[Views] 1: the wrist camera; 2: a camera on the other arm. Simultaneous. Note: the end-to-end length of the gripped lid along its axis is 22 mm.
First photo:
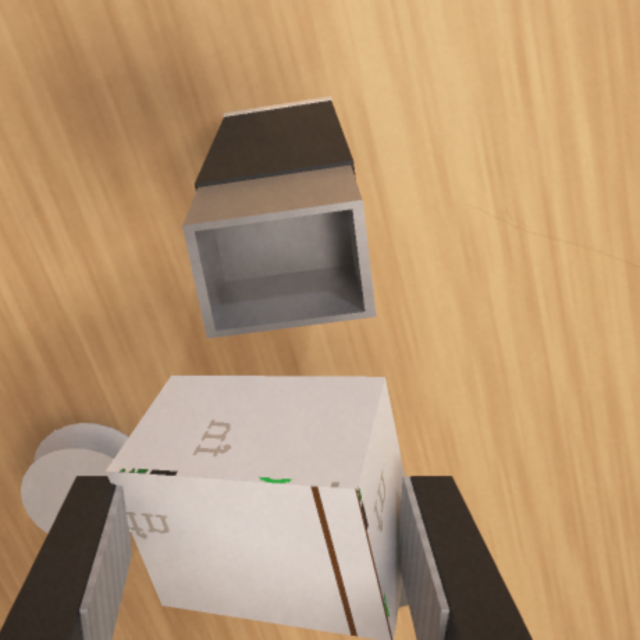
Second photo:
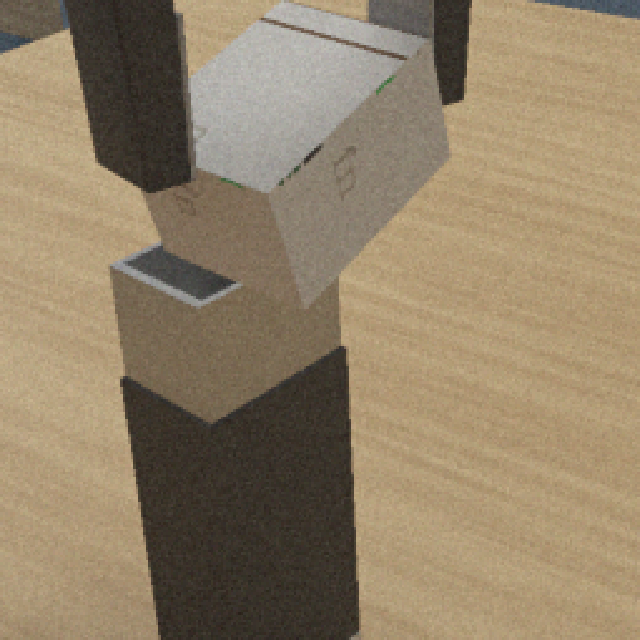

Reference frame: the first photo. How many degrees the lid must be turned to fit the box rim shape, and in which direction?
4° clockwise

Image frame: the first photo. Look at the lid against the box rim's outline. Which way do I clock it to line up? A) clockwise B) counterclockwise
A

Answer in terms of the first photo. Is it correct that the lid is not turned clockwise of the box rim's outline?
Yes

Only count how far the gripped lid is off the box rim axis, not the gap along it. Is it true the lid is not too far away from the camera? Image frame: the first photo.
No

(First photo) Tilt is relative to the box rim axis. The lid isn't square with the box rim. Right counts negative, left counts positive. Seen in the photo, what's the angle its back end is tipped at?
16°

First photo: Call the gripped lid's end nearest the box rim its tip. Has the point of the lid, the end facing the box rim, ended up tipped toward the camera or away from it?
Toward the camera

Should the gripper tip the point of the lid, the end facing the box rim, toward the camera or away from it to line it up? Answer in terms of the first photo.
Away from it

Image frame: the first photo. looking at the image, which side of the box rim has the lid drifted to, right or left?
right

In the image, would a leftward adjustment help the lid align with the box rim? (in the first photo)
Yes

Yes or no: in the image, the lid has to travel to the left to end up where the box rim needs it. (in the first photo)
Yes

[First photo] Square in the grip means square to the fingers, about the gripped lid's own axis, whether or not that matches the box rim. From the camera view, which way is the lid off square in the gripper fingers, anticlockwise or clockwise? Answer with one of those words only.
anticlockwise

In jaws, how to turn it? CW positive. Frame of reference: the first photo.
+14°
